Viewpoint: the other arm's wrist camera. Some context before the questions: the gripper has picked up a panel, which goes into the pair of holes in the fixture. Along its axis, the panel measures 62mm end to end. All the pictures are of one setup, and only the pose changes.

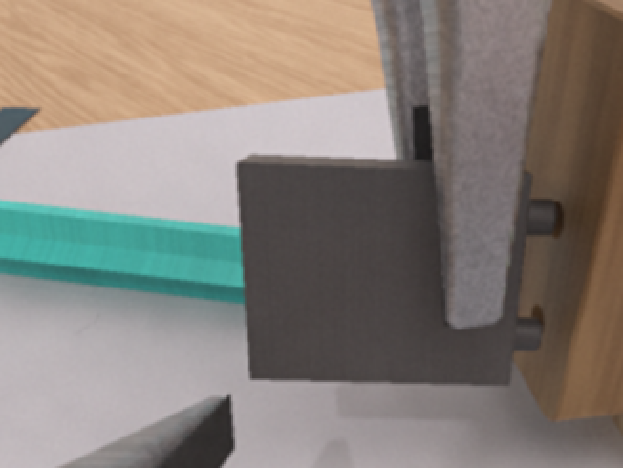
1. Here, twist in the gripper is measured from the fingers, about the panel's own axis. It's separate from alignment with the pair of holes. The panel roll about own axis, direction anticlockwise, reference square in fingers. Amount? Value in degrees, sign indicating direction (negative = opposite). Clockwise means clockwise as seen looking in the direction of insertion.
-1

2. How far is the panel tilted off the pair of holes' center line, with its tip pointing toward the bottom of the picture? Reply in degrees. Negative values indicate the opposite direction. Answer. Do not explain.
6

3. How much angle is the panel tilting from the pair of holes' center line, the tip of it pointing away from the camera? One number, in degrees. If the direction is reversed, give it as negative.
-9
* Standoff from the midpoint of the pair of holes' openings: 2.8 mm

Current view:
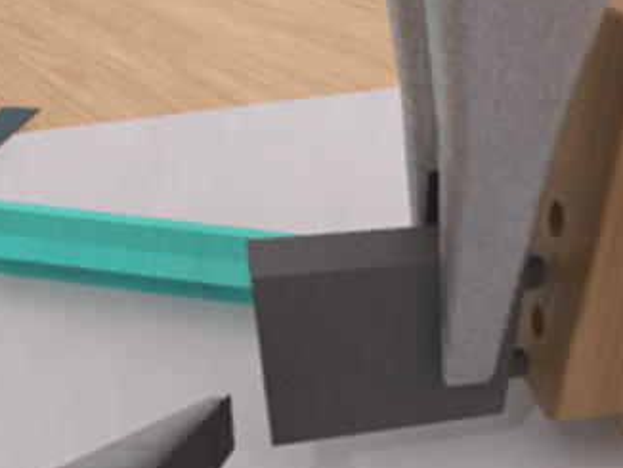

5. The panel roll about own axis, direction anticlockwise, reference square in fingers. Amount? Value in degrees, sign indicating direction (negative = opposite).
-5

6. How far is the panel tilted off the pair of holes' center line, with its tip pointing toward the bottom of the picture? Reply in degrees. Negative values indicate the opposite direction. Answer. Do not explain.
-1

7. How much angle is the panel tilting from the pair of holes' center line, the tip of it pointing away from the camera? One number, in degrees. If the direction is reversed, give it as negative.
1
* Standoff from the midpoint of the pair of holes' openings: 1.6 mm

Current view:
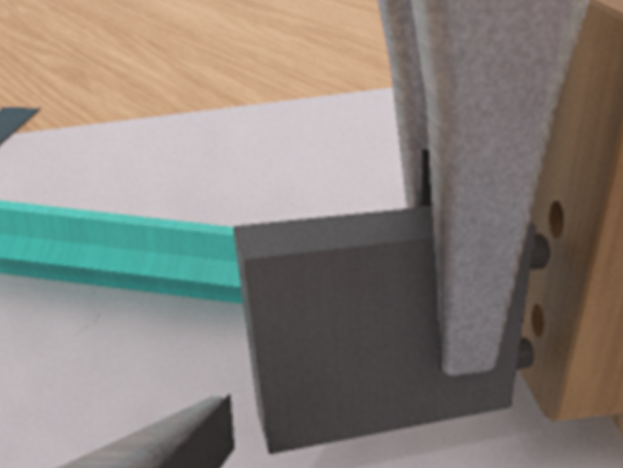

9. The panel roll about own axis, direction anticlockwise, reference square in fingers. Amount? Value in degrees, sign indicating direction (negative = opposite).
0

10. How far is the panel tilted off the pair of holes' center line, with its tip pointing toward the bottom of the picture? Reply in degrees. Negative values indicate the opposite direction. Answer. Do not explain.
-3

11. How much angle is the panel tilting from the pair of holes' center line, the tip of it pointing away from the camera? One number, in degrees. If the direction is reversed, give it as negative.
6
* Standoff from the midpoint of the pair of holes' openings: 3.1 mm

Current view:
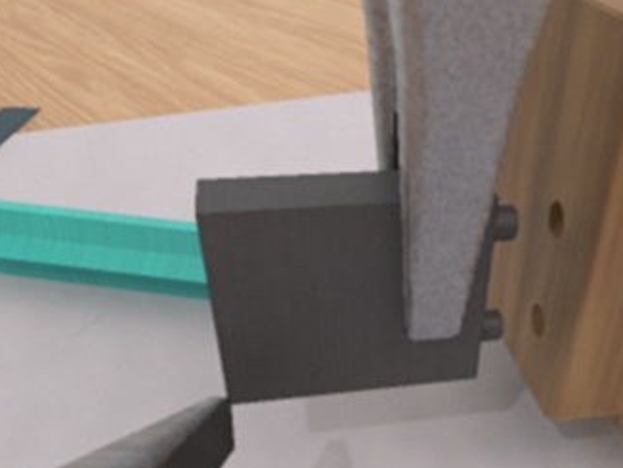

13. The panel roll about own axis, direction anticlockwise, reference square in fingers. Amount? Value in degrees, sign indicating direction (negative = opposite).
0

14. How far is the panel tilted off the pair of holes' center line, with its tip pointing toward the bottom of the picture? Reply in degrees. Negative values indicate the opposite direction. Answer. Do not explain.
0

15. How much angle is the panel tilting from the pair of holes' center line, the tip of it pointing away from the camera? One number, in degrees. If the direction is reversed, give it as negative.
0
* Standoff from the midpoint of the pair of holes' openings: 9.4 mm
